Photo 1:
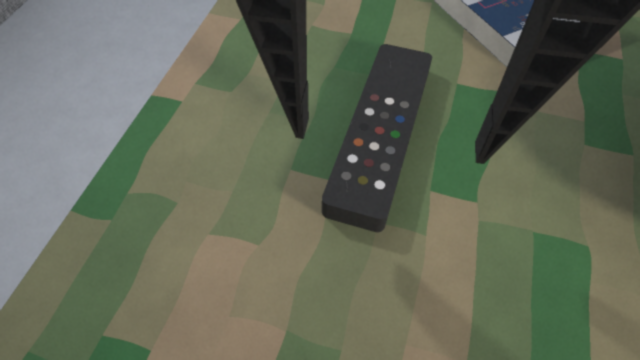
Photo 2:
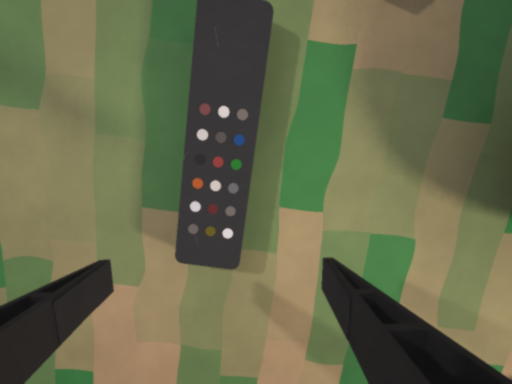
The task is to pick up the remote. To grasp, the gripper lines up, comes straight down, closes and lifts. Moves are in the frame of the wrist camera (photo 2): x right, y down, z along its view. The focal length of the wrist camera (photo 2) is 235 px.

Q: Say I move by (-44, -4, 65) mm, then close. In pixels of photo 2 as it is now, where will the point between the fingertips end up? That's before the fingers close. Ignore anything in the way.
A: (172, 239)

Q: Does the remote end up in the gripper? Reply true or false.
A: false
